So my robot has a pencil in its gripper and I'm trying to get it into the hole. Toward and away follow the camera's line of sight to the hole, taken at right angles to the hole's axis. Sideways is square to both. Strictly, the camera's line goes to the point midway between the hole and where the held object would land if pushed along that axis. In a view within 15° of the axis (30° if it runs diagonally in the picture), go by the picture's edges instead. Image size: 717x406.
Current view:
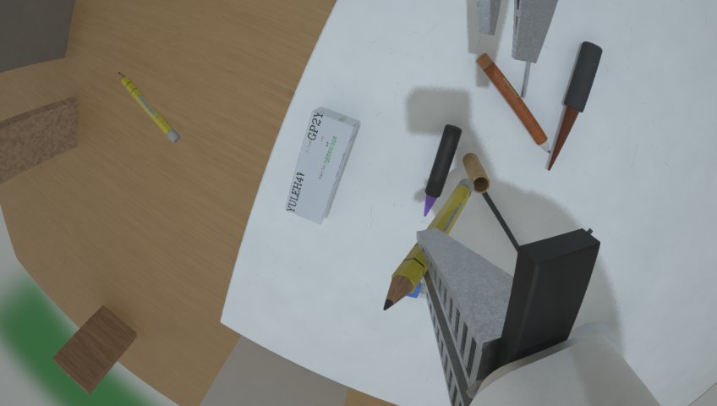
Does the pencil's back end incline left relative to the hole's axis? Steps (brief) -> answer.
Leading end at [466, 185]
50 mm back along its center line: [445, 220]
If it were straight, that would be at [478, 224]
The difference has a component of 30.3 px left
At about 2.0 px/mm, that's 30.3 / 2.0 = 15.2 mm
Its back end leans asin(15.2 / 50) = 18° that way, so its leading end points right
=> Yes

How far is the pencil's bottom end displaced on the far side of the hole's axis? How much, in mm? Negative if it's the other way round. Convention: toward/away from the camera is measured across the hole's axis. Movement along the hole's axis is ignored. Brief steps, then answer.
Leading end at [466, 185], hole at [480, 184]
Gap along the axis ≈ 9.5 mm
Pushed straight in, it lands at [465, 180]
Its miss has a component of 10.0 px towards the camera
Scale that way ≈ 1.39 px/mm
Offset = 10.0 / 1.39 = 7.2 mm
=> -7.2

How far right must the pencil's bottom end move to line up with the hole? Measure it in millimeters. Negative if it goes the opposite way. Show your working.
Leading end at [466, 185], hole at [480, 184]
Gap along the axis ≈ 9.5 mm
Pushed straight in, it lands at [465, 180]
Its miss has a component of 13.3 px left
Scale that way ≈ 1.49 px/mm
Offset = 13.3 / 1.49 = 8.9 mm
=> 8.9
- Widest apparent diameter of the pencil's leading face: 13 px
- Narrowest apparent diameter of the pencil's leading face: 12 px
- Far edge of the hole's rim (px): [483, 191]
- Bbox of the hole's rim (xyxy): [473, 177, 488, 191]
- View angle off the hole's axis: 24 degrees
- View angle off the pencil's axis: 24 degrees
